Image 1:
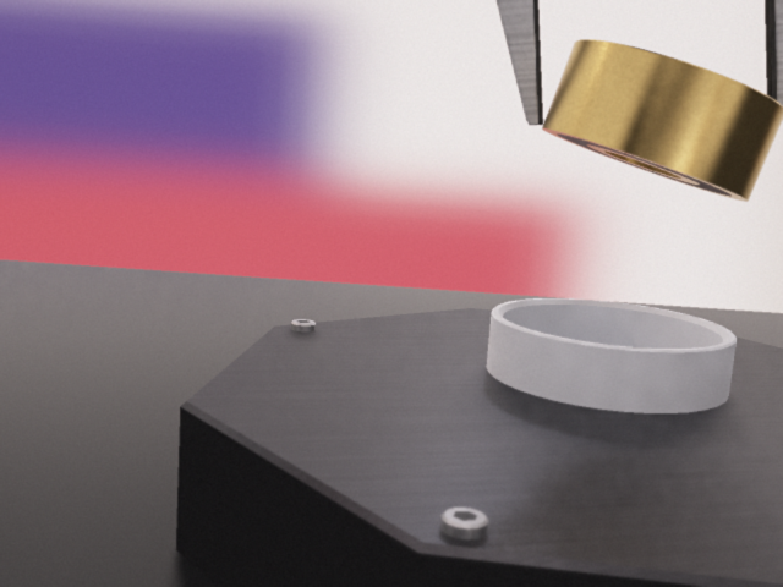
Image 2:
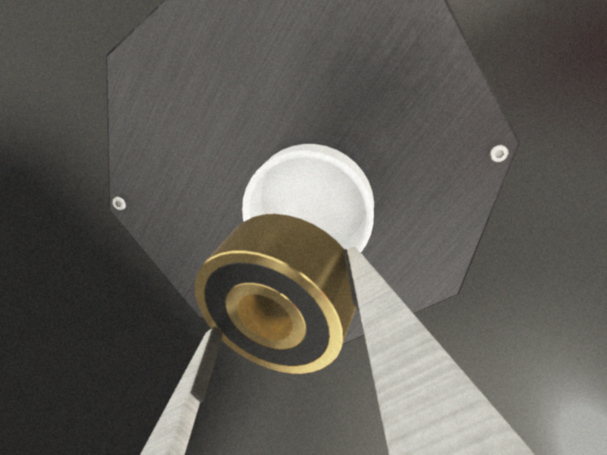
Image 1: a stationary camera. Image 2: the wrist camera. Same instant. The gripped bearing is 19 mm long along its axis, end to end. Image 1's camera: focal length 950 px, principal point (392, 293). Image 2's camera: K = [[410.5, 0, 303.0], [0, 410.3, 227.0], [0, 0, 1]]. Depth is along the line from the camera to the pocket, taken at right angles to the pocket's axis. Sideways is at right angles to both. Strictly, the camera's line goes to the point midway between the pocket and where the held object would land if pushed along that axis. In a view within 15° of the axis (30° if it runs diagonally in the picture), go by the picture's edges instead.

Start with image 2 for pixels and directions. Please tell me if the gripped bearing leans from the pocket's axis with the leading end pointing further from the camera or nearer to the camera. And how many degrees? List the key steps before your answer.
If it were straight, the gripped bearing would be seen about 32° from end-on
It's seen about 46° from end-on
Its back end leans 46 - 32 = 14° further from the camera, so its leading end points nearer to the camera
Final answer: Nearer, 14°

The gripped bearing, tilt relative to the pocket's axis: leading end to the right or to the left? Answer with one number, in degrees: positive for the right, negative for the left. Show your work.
Leading end at (290, 275)
10 mm back along its center line: (277, 296)
If it were straight, that would be at (283, 292)
The difference has a component of 4.0 px to the left
At about 3.34 px/mm, that's 4.0 / 3.34 = 1.2 mm
Its back end leans asin(1.2 / 10) = 7° that way, so its leading end points to the right
Final answer: 7

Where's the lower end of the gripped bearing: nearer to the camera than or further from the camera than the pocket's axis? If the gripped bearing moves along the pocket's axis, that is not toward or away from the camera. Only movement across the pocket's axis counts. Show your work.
Image 2: leading end at (290, 275), pocket at (306, 216)
Image 1: leading end at (642, 164), pocket at (610, 321)
Let g be the gap along the axis, d the offset away from image 2's camera, and s the offset to the right in image 2
s ≈ 2.9 mm
In image 2 it looks 19.2 mm out along the axis: 0.4 g + 0.92 d - 0.02 s = 19.2
In image 1 it looks 34.1 mm out along the axis: 0.98 g + 0.12 d + 0.14 s = 34.1
Solving: g = 33.6 mm, d = 6.3 mm
Final answer: Further
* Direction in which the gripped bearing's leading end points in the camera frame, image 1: [-0.34, 0.93, 0.16]
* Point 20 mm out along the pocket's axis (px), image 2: (296, 238)
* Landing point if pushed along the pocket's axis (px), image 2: (307, 233)
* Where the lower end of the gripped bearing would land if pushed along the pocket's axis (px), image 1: (624, 317)
